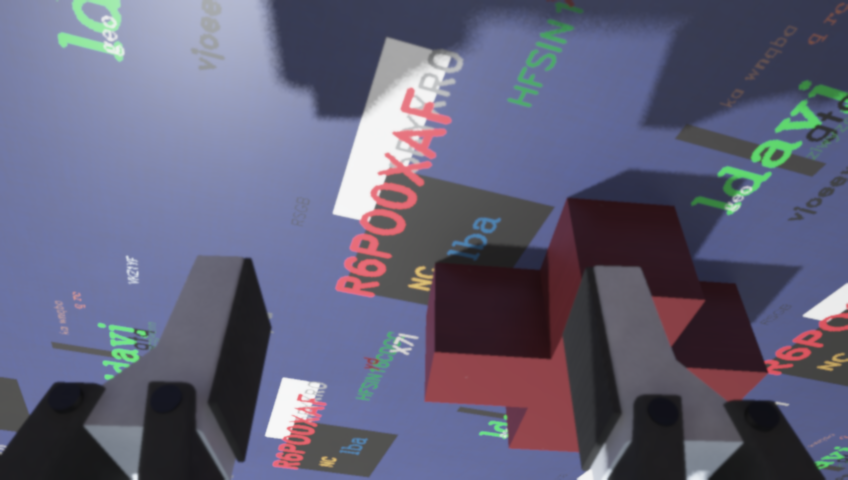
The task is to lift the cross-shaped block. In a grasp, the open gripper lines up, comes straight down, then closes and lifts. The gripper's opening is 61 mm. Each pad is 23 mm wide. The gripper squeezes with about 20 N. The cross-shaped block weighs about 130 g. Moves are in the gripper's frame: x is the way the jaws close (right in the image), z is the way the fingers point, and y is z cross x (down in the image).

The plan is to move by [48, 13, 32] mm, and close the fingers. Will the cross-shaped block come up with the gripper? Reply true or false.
true

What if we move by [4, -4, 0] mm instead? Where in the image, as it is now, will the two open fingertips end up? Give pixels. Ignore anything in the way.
[278, 281] and [596, 289]

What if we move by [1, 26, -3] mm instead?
[286, 372] and [557, 379]
